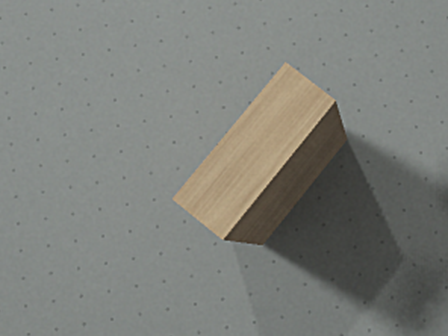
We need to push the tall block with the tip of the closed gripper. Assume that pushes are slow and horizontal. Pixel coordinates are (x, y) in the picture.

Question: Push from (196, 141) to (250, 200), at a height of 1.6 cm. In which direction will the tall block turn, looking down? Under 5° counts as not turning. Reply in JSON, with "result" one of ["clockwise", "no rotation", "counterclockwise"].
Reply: {"result": "counterclockwise"}
